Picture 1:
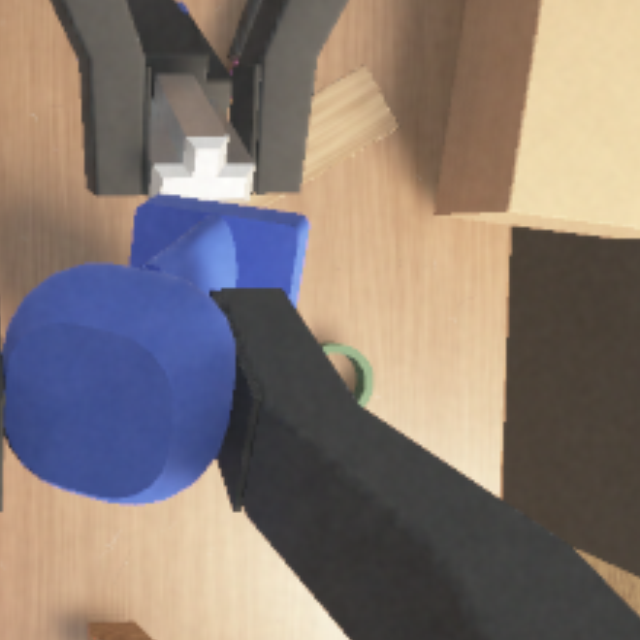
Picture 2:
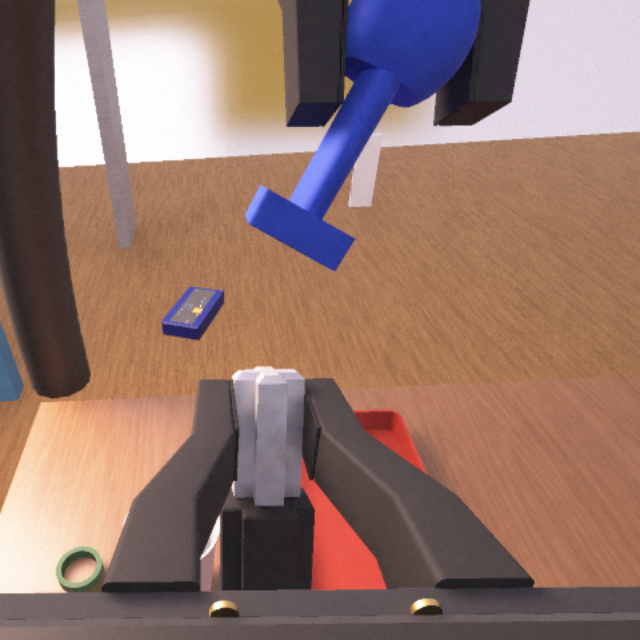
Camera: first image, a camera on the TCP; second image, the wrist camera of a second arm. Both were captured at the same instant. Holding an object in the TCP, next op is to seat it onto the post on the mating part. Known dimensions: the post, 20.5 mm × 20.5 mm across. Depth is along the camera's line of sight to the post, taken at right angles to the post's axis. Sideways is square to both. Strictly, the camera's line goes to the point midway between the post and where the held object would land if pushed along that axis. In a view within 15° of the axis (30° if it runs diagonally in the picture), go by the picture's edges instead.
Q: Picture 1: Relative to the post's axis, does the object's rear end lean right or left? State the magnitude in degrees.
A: 18.3 degrees left
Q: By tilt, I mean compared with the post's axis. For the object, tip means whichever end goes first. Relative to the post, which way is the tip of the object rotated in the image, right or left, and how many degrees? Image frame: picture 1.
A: Right, 18.3 degrees
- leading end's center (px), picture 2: (287, 242)
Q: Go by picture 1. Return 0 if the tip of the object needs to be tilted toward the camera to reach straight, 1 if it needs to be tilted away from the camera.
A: 0
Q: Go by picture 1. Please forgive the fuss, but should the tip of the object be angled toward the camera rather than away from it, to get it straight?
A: Yes
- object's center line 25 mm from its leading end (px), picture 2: (336, 154)
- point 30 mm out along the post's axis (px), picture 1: (236, 259)
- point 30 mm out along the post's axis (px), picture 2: (270, 267)
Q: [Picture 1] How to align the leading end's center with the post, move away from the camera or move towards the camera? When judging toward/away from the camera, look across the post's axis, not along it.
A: away
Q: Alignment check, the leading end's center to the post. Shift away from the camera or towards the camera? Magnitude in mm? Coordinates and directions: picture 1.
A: 2.1 mm away
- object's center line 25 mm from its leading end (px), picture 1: (178, 319)
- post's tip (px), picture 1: (203, 187)
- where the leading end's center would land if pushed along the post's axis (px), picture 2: (283, 370)
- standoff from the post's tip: 36.8 mm
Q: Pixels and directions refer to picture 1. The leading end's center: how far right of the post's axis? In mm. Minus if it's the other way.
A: -4.0
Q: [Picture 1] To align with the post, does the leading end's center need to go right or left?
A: right
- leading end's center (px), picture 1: (219, 278)
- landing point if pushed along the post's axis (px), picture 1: (180, 187)
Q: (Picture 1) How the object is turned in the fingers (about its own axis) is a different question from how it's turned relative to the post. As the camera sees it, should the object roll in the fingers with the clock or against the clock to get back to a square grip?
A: against the clock
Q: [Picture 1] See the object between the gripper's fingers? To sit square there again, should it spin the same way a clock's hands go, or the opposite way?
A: It should spin the opposite way to a clock's hands, by 3.3°.
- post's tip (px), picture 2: (268, 370)
